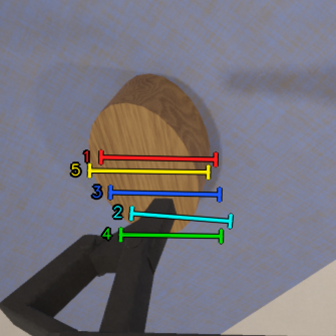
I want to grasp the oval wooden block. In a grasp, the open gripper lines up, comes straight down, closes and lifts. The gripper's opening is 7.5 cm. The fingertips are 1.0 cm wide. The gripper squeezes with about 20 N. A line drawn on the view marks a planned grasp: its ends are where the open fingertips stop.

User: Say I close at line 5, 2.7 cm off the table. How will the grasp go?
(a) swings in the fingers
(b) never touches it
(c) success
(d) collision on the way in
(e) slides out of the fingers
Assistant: c
